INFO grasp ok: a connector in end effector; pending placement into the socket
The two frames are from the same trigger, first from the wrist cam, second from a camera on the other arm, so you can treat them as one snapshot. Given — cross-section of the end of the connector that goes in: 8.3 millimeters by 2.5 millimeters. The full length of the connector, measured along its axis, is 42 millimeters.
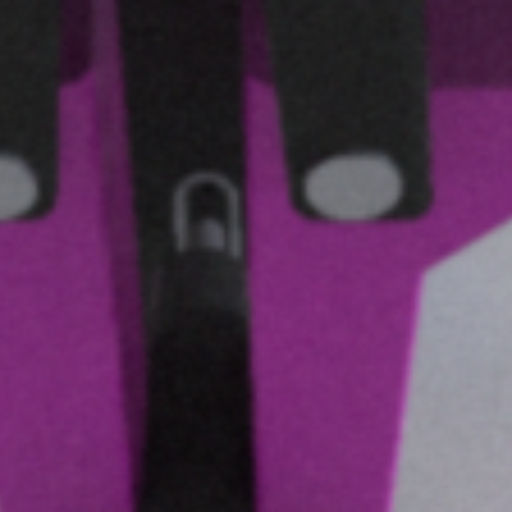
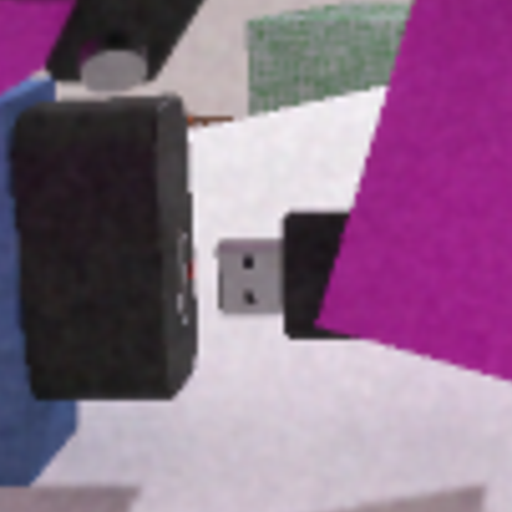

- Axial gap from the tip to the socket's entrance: 4 mm
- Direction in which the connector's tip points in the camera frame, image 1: [-0.07, -0.69, 0.72]
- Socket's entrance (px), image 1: (208, 236)
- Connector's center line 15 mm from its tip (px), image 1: (203, 398)
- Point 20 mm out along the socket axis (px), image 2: (373, 272)
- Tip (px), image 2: (219, 278)
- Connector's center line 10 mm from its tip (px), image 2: (314, 275)
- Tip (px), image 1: (207, 269)
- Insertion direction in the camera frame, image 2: [-0.96, -0.01, 0.28]
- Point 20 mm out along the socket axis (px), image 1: (203, 407)
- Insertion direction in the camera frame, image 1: [-0.08, -0.69, 0.72]
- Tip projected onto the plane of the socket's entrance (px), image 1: (208, 238)
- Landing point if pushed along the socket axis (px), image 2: (182, 279)
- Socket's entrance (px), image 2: (182, 277)
